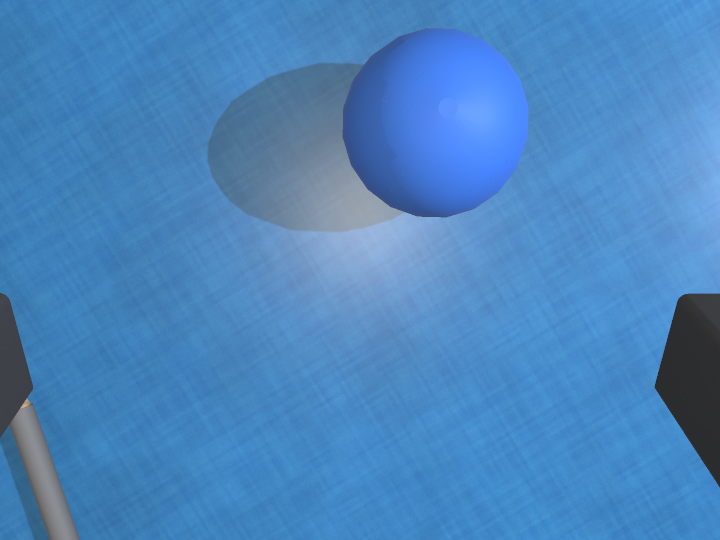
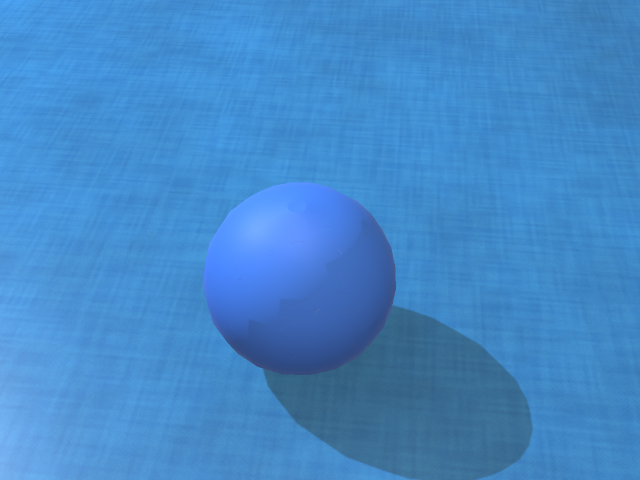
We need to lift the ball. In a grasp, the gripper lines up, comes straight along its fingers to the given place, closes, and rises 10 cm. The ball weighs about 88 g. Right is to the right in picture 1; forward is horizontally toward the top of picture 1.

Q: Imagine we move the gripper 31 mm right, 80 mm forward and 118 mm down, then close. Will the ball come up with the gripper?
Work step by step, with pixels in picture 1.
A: Open fingertips: [293, 37] and [591, 40]
Their height above the table: 56 mm
Way in: clear.
The fingers overlap it by 11 mm from their tips.
They meet a corner or a slope.
That's too steep for friction to hold.
Answer: No
